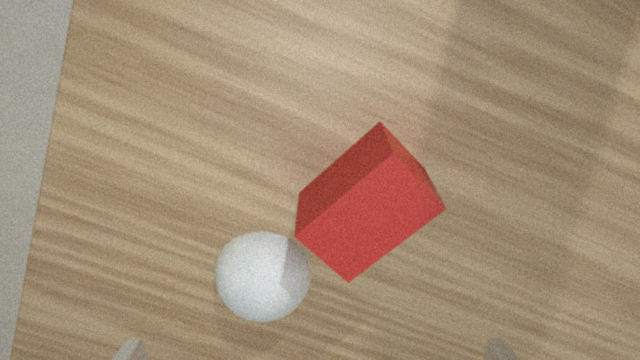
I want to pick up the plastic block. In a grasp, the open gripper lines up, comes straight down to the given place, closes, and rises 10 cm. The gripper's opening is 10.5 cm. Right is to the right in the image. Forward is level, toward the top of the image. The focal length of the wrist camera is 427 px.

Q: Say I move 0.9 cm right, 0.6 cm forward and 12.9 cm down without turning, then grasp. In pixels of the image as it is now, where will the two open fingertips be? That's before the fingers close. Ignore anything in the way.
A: (243, 171) and (424, 170)

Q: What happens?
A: A finger hits the plastic block on the way in.

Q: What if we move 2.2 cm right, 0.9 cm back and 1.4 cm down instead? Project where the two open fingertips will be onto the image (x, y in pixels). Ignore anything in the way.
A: (230, 343) and (529, 342)

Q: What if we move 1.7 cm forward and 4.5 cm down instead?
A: (182, 232) and (451, 230)
